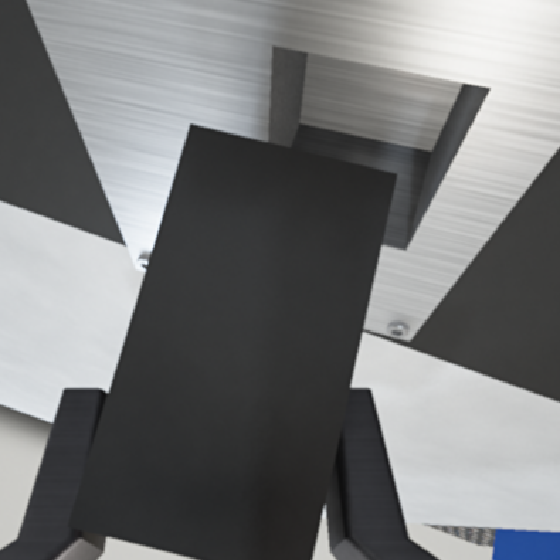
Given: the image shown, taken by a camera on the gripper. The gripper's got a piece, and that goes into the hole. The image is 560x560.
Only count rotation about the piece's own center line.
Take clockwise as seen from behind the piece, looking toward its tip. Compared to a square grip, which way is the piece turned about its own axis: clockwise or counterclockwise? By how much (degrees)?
clockwise, 1°

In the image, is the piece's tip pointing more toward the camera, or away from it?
away
